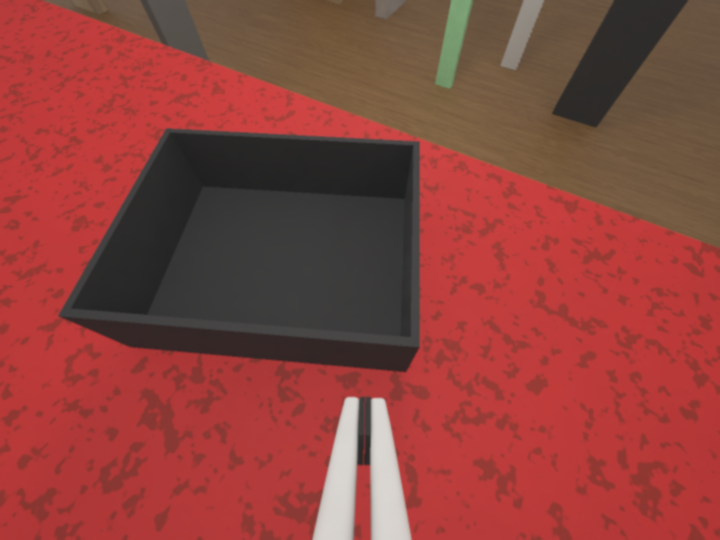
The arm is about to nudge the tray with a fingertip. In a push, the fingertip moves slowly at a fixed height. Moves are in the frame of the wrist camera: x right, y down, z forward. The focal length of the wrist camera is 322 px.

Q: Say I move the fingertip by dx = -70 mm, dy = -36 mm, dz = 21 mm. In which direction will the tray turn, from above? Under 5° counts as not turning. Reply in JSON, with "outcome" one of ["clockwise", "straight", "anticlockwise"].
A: {"outcome": "clockwise"}

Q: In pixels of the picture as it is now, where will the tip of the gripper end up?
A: [213, 314]

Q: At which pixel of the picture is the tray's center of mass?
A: [281, 249]

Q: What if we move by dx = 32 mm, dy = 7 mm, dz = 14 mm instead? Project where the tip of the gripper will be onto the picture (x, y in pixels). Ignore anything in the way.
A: [435, 412]

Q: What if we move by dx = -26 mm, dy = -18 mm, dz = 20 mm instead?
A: [309, 351]

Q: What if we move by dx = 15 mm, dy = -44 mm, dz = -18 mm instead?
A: [410, 304]
